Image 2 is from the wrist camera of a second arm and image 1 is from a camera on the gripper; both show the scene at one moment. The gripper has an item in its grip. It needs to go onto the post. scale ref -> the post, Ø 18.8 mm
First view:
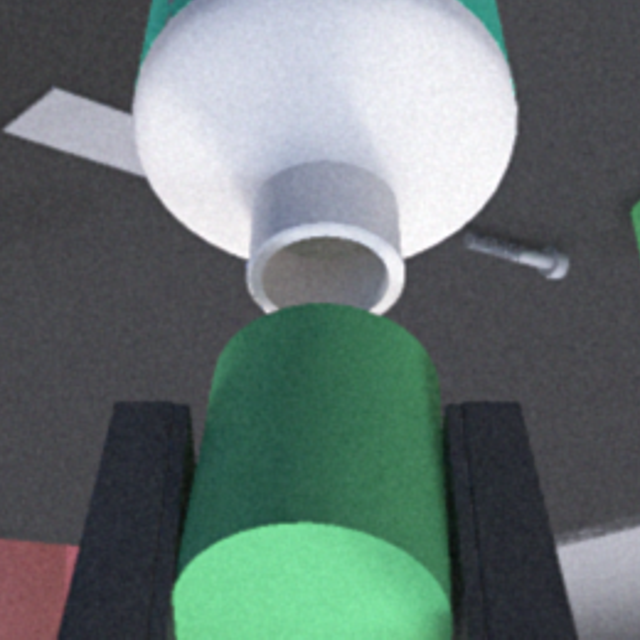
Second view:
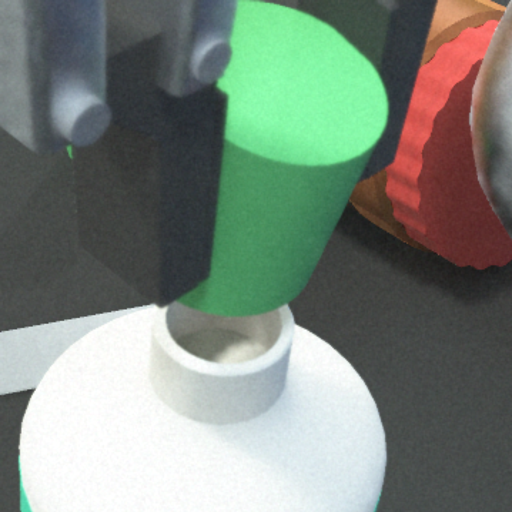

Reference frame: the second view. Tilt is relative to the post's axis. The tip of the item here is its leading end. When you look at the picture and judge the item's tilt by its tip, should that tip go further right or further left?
The tip should go further right.
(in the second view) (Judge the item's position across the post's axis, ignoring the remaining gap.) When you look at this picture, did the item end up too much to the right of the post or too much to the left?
left
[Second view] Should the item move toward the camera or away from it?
toward
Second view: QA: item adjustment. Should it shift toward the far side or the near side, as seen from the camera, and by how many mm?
Near side, 1.7 mm
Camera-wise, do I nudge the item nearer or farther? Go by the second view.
nearer
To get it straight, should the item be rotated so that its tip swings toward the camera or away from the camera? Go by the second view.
Toward the camera
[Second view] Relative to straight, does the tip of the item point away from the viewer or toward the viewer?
away
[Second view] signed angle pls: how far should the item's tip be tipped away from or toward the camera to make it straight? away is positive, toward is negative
-5°
